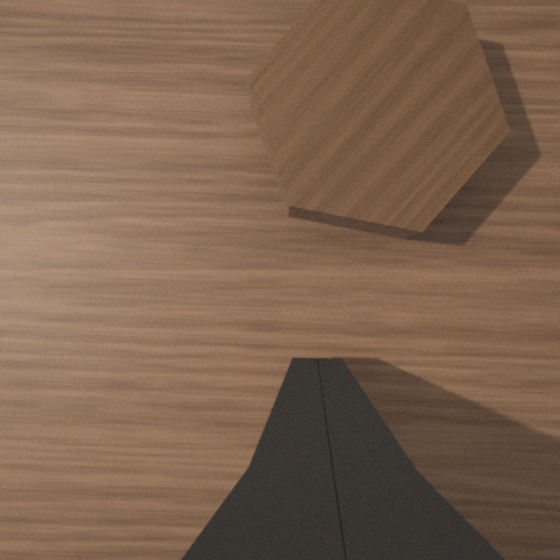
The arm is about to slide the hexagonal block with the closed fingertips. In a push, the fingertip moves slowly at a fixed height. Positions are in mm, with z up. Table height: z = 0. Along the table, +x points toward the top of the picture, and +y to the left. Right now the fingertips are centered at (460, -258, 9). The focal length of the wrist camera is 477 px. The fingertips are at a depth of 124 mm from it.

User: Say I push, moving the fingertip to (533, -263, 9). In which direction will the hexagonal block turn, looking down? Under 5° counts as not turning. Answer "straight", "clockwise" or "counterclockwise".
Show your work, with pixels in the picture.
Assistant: The push goes from (315, 373) to (337, 94).
In the picture, it goes mostly up.
The center of mass is at (370, 117).
The push's line passes left of the center of mass.
Pushing up, left of the center of mass, turns it clockwise.
Answer: clockwise

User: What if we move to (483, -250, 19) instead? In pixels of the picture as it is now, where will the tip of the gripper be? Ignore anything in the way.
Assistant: (287, 286)

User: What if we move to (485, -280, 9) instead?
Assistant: (403, 279)
